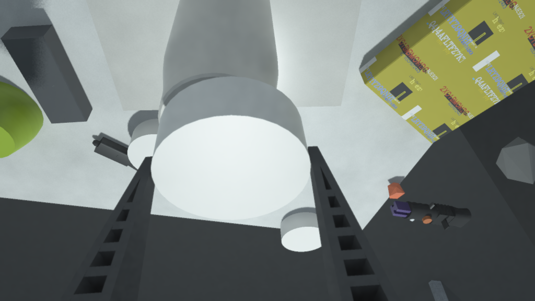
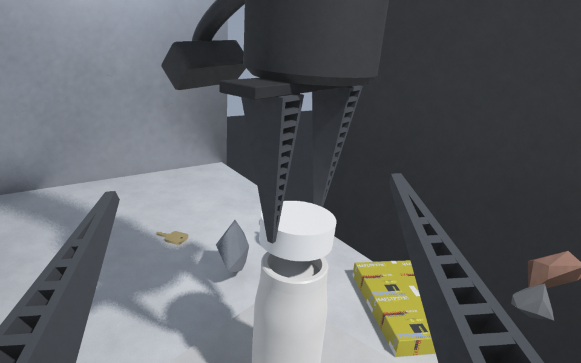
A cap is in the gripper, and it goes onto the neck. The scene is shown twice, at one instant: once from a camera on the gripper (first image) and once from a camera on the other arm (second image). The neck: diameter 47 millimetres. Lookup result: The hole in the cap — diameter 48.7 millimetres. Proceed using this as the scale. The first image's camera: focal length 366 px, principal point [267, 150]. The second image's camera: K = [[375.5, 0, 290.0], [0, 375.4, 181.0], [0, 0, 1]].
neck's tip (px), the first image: [218, 124]
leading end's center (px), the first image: [232, 135]
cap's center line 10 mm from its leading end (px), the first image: [232, 155]
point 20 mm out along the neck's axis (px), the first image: [216, 161]
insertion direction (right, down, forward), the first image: [-0.05, -0.71, 0.71]
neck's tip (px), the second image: [294, 261]
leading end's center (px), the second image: [295, 240]
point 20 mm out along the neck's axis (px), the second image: [297, 236]
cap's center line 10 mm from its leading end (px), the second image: [297, 228]
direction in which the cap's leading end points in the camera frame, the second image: [-0.10, 0.93, 0.36]
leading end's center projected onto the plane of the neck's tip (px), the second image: [294, 255]
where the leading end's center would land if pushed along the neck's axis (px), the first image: [232, 114]
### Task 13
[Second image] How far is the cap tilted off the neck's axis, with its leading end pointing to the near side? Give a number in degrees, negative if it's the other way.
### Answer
1
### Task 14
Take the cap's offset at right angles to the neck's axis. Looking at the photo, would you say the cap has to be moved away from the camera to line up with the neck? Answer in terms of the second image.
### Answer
No
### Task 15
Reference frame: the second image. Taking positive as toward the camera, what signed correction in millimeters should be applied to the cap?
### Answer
+8 mm
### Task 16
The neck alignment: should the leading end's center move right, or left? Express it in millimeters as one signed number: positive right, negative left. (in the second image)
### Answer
1
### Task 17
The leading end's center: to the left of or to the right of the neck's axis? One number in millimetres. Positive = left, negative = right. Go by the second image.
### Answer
1
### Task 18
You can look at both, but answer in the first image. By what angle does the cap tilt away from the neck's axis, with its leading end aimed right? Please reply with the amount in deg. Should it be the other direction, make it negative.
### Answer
-1
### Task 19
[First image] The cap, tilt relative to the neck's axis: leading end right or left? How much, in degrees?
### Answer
left, 1°
